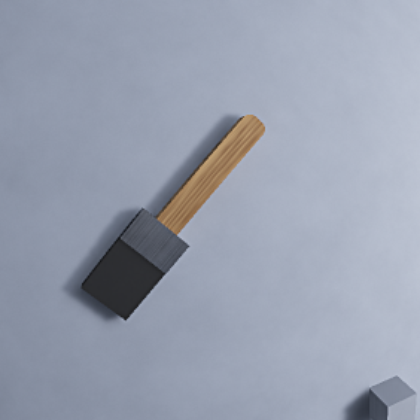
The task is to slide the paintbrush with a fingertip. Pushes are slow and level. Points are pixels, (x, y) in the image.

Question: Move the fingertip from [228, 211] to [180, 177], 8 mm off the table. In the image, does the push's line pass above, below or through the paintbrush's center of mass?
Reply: Above it

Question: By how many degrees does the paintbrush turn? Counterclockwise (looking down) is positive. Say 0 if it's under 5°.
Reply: 23
